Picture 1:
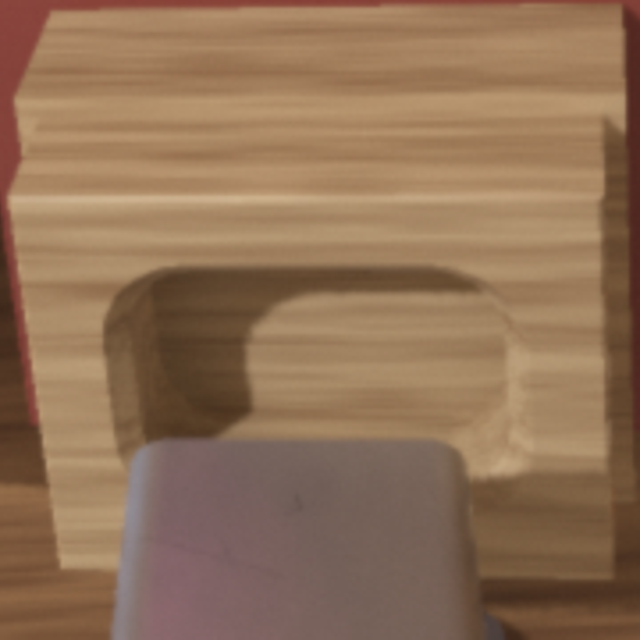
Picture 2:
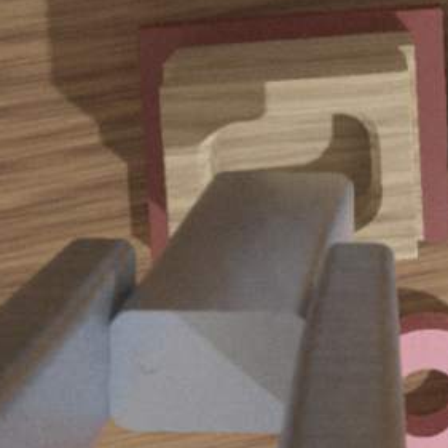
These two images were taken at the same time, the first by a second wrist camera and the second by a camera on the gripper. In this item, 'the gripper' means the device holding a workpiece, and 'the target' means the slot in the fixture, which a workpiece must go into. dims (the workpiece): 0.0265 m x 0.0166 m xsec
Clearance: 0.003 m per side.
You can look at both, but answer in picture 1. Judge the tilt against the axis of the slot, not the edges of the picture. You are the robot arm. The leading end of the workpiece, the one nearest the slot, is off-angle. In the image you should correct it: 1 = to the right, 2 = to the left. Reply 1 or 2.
1
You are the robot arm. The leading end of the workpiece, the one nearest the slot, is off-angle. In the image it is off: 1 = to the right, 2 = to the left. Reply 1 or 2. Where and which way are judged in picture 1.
2
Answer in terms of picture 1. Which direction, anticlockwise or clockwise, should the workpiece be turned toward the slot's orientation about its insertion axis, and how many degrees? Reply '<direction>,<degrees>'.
anticlockwise,4
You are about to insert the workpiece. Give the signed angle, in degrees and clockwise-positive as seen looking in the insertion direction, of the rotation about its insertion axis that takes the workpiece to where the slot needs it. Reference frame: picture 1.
-4°
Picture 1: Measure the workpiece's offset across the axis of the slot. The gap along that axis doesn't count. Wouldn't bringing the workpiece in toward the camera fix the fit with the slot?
No
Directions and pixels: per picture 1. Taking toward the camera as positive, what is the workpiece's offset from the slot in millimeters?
1.0 mm
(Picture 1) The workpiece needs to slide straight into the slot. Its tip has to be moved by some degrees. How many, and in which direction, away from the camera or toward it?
3 degrees, toward the camera.
